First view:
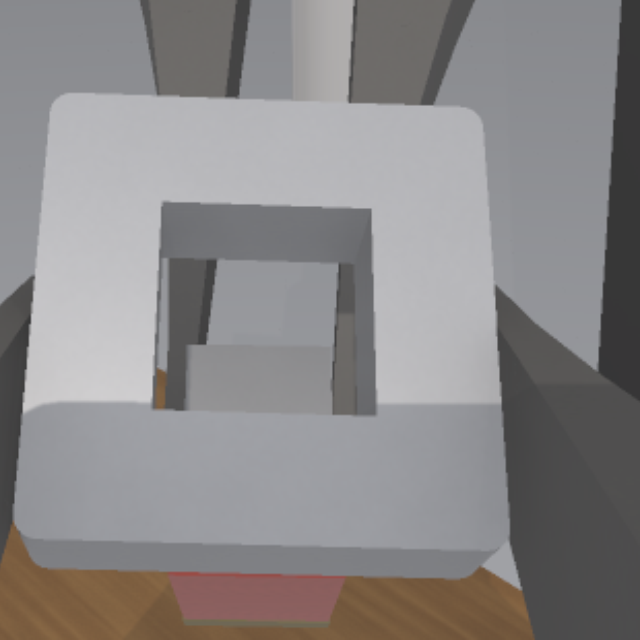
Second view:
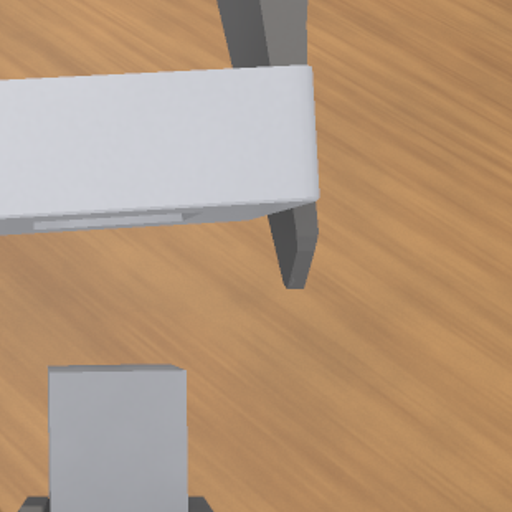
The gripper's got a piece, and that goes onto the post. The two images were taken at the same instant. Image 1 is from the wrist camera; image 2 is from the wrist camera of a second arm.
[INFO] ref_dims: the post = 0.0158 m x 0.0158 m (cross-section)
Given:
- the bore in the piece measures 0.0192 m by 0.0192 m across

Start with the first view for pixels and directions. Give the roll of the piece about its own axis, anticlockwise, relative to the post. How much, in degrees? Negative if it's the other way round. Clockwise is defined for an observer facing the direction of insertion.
0
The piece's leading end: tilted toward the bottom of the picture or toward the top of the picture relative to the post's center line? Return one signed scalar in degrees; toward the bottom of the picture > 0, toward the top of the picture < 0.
1
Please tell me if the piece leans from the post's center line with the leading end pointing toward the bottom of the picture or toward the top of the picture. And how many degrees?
down, 1 degree
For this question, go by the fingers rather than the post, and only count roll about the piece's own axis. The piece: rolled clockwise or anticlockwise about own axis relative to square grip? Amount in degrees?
0 degrees
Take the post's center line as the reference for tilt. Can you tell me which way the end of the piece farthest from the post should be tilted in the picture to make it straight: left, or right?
Left
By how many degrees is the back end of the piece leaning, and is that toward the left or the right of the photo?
3°, toward the right.
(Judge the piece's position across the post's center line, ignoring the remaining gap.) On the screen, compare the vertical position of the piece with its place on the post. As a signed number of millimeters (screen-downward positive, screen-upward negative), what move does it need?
+1.8 mm
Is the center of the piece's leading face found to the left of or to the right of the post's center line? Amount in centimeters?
left, 0.01 cm
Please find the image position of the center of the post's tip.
(258, 417)
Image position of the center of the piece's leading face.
(257, 353)
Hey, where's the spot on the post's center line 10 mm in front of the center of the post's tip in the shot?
(258, 393)
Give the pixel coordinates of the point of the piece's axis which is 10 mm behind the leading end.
(263, 320)
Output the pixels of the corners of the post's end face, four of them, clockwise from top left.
(187, 344), (331, 346), (332, 493), (181, 491)
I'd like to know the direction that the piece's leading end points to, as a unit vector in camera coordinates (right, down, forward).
[-0.05, 0.47, 0.88]
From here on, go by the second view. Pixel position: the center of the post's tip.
(113, 367)
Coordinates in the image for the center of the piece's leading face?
(113, 221)
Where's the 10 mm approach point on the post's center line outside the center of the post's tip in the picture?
(112, 285)
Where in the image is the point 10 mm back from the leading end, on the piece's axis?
(108, 138)
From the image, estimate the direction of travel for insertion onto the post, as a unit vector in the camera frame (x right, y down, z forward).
[0.01, 1.00, 0.00]
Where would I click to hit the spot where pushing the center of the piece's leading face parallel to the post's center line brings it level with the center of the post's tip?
(115, 368)
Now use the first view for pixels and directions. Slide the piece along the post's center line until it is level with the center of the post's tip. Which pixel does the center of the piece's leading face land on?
(257, 400)
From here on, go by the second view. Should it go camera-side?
No.
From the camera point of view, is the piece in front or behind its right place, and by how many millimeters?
In front, 1.8 mm
